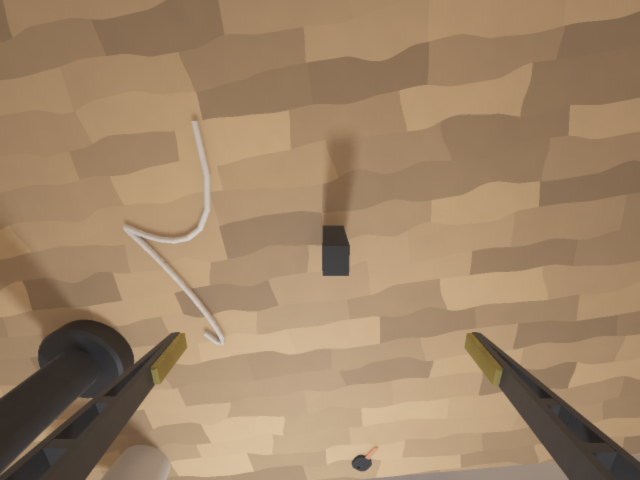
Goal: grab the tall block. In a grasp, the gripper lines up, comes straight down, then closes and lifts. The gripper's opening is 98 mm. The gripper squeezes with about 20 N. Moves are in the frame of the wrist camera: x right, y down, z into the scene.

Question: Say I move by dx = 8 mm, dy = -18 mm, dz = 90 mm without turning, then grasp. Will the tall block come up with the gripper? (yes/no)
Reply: no
